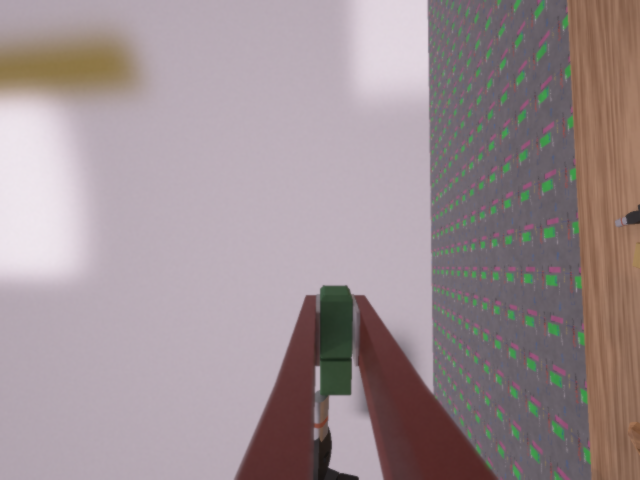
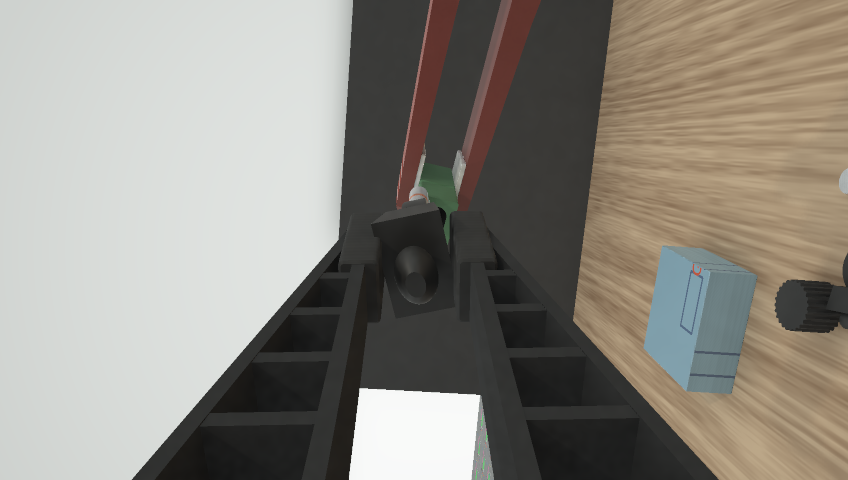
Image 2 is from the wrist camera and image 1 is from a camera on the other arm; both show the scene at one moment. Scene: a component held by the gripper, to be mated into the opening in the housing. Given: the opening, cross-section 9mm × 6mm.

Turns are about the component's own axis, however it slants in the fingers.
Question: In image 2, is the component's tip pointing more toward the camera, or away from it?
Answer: Away

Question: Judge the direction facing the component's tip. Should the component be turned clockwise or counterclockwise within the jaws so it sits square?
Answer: Counterclockwise

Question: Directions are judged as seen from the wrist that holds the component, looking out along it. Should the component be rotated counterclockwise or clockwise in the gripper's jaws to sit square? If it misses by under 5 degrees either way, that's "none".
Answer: Clockwise

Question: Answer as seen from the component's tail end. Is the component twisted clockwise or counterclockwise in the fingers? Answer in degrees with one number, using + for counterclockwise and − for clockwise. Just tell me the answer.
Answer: 11.8
